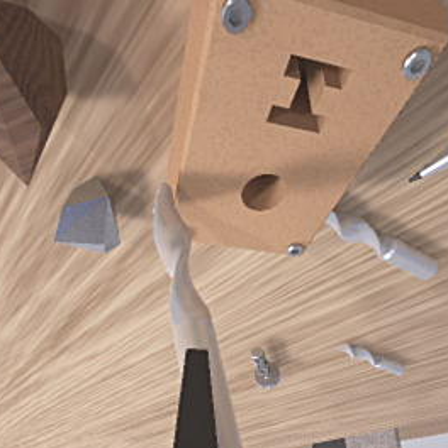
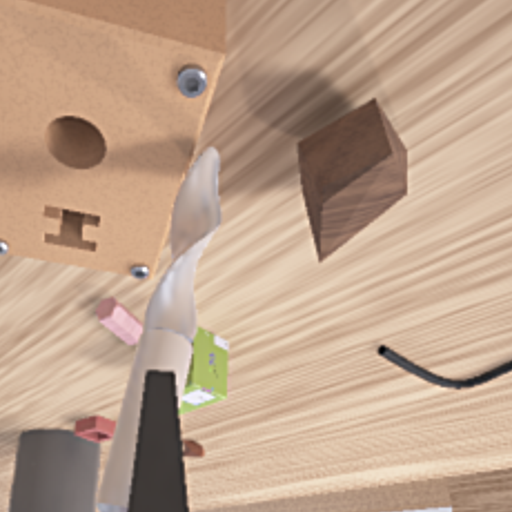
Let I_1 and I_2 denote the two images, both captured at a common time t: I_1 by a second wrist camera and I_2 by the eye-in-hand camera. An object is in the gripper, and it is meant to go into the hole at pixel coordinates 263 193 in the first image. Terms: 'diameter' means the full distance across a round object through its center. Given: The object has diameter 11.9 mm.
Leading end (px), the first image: (165, 198)
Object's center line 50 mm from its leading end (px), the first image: (193, 331)
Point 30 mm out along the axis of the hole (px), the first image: (271, 268)
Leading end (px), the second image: (208, 167)
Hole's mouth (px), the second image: (75, 144)
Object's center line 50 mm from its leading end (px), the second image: (165, 347)
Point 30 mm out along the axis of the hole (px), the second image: (62, 246)
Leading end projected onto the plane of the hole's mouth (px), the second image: (208, 156)
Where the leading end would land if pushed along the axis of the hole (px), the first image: (165, 190)

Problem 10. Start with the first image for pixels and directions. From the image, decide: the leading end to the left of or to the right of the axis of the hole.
Left

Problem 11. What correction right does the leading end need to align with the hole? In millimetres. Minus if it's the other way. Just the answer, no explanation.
+32

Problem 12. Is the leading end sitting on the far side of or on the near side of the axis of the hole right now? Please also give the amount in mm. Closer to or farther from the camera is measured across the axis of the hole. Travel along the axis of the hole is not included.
Near side, 5 mm

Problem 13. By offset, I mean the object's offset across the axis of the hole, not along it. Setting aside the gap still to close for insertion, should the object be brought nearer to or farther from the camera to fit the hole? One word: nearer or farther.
farther

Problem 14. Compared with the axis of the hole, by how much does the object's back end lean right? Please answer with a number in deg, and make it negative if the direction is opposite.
+10

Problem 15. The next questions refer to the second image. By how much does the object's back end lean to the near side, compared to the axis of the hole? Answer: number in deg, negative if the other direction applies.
-2
